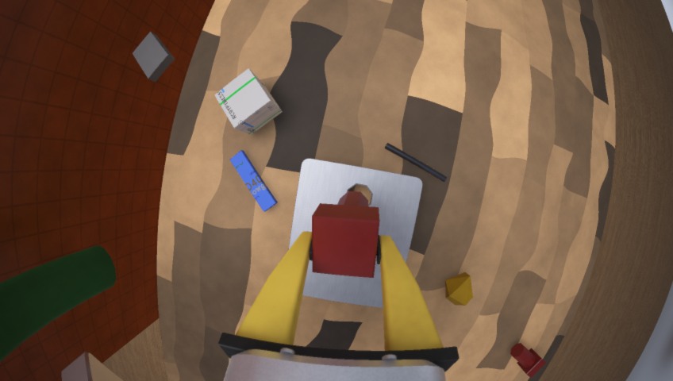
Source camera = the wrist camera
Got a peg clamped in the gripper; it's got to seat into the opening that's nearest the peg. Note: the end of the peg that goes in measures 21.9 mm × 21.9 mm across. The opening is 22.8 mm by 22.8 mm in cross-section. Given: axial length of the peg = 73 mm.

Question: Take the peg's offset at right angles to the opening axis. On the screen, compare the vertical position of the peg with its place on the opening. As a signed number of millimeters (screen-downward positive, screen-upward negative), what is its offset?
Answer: +1.9 mm
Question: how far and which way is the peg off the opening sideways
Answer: 6.7 mm left
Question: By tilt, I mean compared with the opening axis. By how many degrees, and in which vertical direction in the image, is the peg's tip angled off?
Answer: 11° up
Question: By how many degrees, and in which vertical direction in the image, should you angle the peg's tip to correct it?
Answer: 11° down
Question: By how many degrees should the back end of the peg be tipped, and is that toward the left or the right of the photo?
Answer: 6°, toward the right.
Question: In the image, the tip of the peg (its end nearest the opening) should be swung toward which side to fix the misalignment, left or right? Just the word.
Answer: left
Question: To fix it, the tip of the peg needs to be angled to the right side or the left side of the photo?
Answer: It needs to be angled to the left side.
